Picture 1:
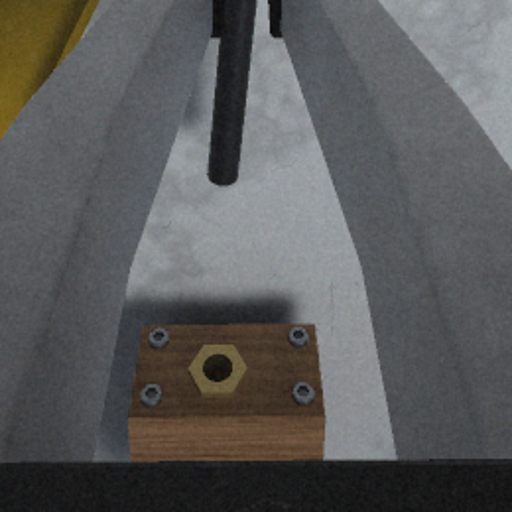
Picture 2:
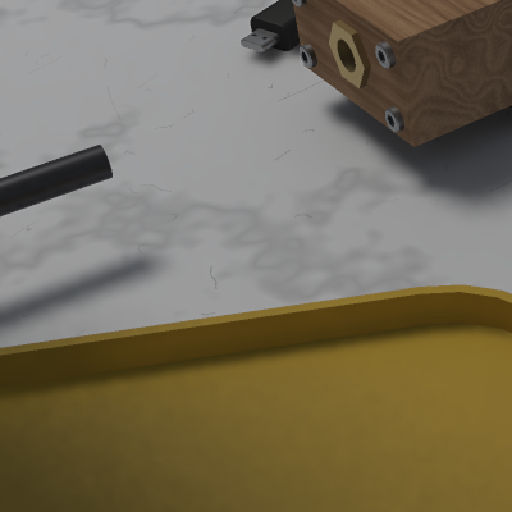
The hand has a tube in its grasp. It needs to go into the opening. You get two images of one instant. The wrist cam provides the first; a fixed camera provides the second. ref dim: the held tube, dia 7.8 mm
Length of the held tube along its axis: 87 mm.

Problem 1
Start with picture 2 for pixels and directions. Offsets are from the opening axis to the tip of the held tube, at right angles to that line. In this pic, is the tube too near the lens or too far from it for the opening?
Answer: Too far
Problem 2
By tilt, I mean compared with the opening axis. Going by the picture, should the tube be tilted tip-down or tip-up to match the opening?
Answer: tip-up
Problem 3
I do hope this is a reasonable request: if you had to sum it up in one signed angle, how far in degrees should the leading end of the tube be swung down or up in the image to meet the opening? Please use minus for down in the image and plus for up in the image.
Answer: +2.7°
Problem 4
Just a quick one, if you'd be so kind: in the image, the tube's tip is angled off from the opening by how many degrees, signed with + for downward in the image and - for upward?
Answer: +2.7°
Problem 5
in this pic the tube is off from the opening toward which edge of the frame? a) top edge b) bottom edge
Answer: b
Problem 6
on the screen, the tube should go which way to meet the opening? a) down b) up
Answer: b
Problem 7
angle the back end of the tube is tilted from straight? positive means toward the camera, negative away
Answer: -4.5°
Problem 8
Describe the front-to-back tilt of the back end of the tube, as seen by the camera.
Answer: Leaning away from the camera
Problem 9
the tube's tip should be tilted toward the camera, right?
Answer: no
